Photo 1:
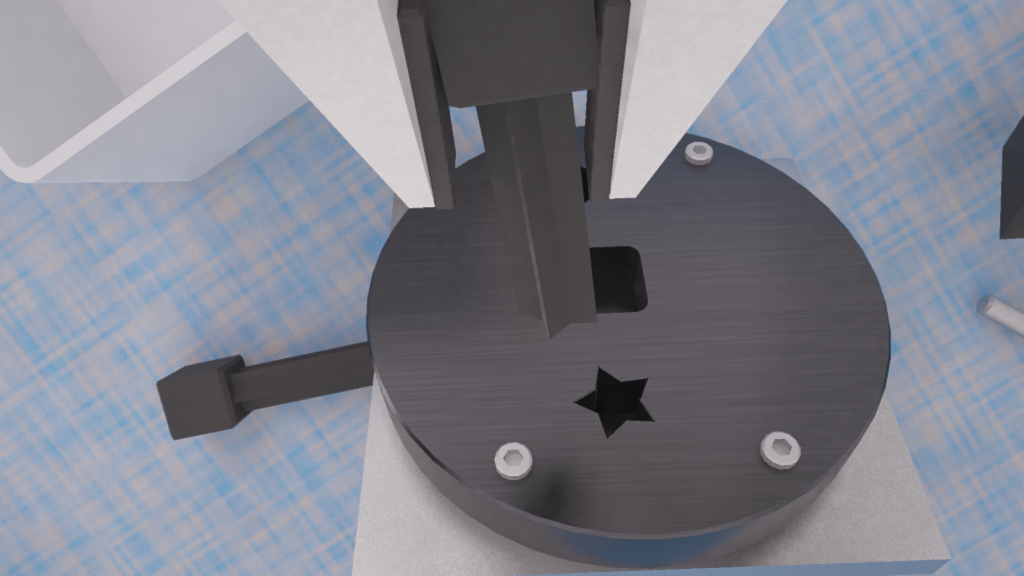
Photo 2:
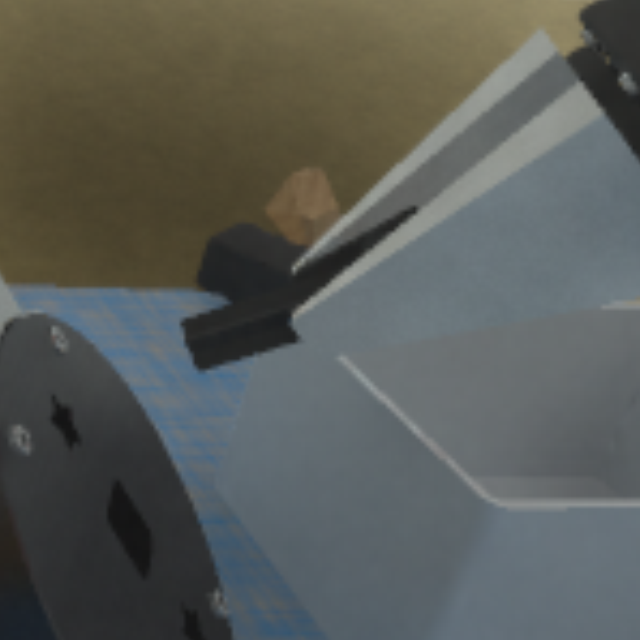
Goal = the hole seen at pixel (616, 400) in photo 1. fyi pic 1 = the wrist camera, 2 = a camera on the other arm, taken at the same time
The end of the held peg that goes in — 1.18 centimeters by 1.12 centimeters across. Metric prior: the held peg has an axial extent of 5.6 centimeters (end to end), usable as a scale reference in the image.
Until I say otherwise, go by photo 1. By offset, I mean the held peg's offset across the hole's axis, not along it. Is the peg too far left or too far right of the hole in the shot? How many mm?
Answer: Left, 9.9 mm
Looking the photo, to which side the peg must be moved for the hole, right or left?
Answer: Right
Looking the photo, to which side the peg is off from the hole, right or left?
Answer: Left
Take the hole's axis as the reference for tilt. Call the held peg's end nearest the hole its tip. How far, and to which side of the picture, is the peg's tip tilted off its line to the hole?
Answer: 7° to the right
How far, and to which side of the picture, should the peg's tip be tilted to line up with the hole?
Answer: 7° to the left
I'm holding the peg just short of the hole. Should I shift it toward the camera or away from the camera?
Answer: I should shift it away from the camera.
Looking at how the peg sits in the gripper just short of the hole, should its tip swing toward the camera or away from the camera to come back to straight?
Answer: Its tip should swing 6° away from the camera.
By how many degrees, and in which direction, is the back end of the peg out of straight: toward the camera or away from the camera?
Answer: 6°, away from the camera
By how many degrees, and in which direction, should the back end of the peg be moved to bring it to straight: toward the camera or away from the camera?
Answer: 6°, toward the camera
